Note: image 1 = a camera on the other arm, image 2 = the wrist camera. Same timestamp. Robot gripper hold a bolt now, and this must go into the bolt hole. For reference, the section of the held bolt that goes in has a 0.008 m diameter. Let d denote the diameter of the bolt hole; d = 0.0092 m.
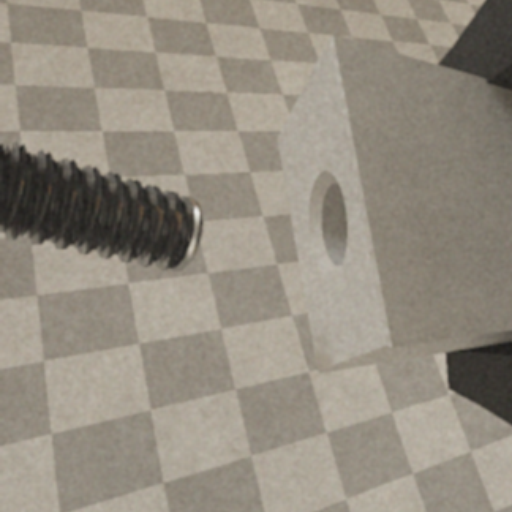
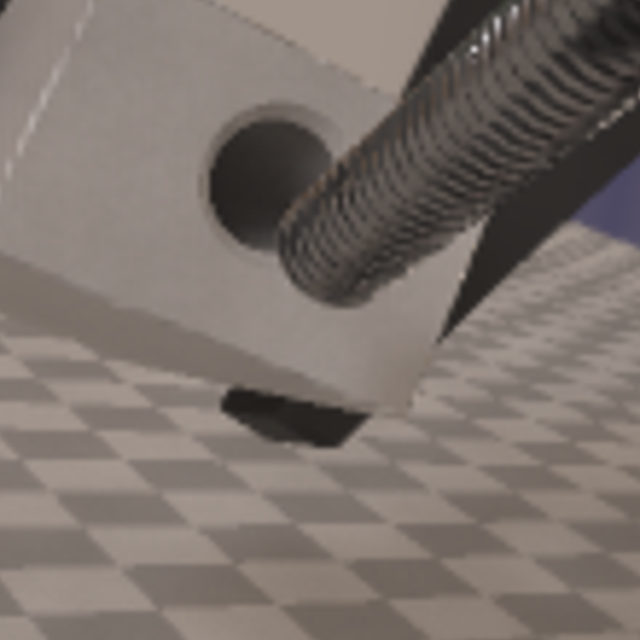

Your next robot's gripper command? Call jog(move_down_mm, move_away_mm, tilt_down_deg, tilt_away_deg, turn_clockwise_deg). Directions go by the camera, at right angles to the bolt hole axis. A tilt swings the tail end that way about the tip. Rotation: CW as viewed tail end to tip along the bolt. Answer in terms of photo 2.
jog(-4.1, 1.8, 20, 3, 0)
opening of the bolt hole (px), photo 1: (326, 224)
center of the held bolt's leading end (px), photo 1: (186, 235)
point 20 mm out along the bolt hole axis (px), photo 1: (88, 217)
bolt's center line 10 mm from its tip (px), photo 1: (54, 201)
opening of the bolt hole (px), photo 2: (282, 185)
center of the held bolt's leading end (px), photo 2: (336, 250)
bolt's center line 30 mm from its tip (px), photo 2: (564, 57)
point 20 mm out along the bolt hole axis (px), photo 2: (421, 184)
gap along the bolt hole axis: 12.7 mm
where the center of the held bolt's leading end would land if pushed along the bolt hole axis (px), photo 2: (254, 246)
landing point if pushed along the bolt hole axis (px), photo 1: (313, 237)
